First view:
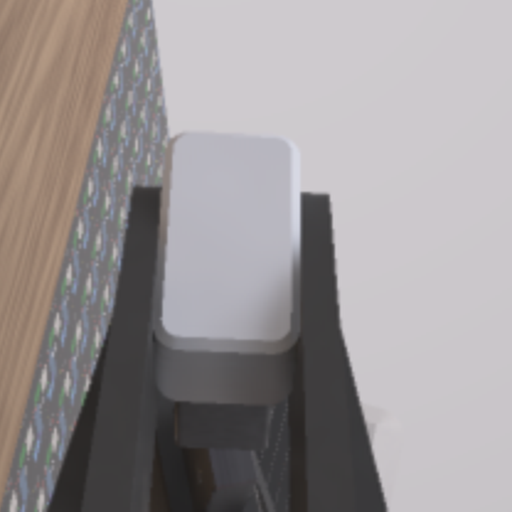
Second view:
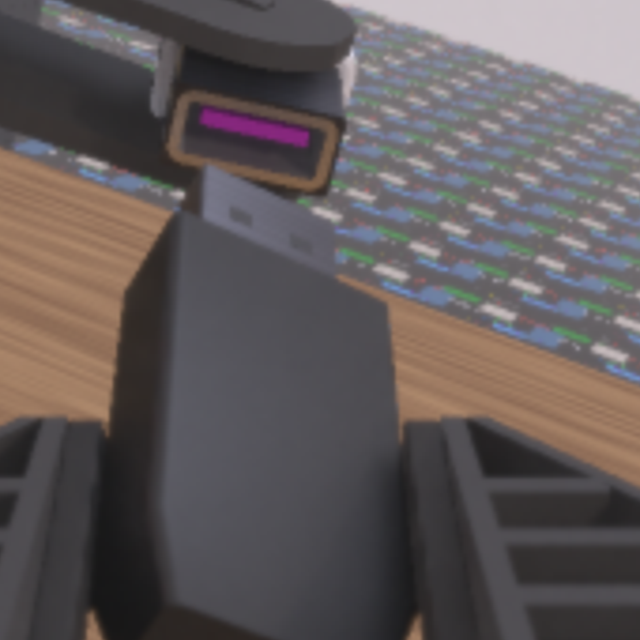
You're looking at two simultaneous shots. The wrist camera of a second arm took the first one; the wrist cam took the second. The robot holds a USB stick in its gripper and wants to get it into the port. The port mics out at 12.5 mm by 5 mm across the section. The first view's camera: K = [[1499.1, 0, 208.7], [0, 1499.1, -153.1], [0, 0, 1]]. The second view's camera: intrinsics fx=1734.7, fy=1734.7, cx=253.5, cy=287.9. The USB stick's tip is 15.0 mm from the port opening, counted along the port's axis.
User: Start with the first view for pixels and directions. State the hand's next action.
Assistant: Swing the USB stick's rear end 8° right, pivoting on its tip. Roll it 15° counterclockwise, as seen from its rear end. Then guide it straight in.

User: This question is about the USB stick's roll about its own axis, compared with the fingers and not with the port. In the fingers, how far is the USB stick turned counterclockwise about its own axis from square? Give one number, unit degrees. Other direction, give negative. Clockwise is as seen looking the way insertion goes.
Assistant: -28
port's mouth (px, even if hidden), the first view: (224, 361)
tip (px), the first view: (223, 421)
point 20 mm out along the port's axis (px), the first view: (221, 444)
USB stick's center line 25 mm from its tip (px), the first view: (188, 501)
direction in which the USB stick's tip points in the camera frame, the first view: [0.15, -0.64, -0.76]
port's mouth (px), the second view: (252, 141)
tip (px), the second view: (257, 212)
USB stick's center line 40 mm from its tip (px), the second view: (253, 562)
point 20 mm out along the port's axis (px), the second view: (252, 238)
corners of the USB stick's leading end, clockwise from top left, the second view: (204, 160), (336, 221), (308, 261), (178, 202)
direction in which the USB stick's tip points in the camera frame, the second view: [0.01, -0.58, 0.82]
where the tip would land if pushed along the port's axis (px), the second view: (257, 141)
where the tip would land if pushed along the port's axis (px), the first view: (225, 356)

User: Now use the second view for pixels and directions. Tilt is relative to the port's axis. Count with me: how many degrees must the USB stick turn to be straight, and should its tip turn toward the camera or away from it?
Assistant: 8 degrees, away from the camera.

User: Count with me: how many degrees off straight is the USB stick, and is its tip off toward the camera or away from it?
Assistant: 8 degrees, toward the camera.
